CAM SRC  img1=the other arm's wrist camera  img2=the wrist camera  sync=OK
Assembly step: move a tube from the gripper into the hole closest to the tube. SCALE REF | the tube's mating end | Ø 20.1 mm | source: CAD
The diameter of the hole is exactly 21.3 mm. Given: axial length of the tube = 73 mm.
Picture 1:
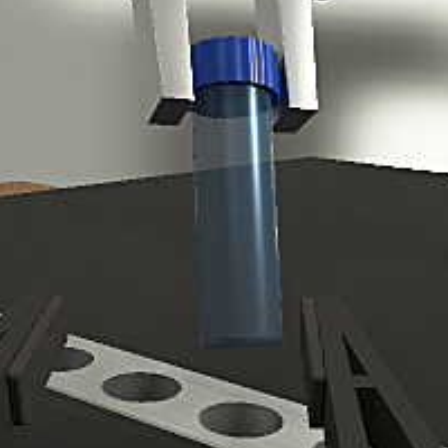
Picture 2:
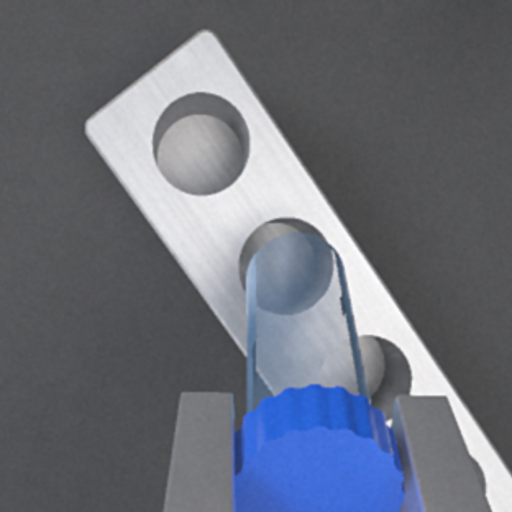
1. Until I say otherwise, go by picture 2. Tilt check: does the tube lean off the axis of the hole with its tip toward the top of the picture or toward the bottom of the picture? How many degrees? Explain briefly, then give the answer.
Tip at [295, 277]
50 mm back along its center line: [308, 411]
If it were straight, that would be at [329, 282]
The difference has a component of 130.7 px toward the bottom of the picture
At about 6.36 px/mm, that's 130.7 / 6.36 = 20.6 mm
Its back end leans asin(20.6 / 50) = 24° that way, so its tip points toward the top of the picture
So: Up, 24 deg
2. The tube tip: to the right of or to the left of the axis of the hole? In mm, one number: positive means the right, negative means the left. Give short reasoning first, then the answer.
Tip at [295, 277], hole at [286, 266]
Gap along the axis ≈ 18.7 mm
Pushed straight in, it lands at [286, 276]
Its miss has a component of 0.8 px to the right
Scale that way ≈ 4.49 px/mm
Offset = 0.8 / 4.49 = 0.2 mm
So: 0.2
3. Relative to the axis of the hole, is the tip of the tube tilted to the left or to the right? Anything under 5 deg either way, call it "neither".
neither
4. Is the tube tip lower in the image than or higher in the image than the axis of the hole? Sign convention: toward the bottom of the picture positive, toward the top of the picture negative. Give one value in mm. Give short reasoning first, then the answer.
Tip at [295, 277], hole at [286, 266]
Gap along the axis ≈ 18.7 mm
Pushed straight in, it lands at [286, 276]
Its miss has a component of 9.6 px toward the bottom of the picture
Scale that way ≈ 4.62 px/mm
Offset = 9.6 / 4.62 = 2.1 mm
So: 2.1
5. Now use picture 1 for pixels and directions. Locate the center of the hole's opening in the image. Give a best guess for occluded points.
[241, 419]
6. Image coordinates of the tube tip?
[242, 345]
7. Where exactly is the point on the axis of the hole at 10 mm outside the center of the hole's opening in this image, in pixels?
[243, 381]
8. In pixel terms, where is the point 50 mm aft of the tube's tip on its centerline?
[232, 147]
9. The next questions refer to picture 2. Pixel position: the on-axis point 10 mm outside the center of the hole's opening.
[290, 266]
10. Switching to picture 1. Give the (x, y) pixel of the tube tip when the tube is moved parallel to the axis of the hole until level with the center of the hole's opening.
[237, 415]
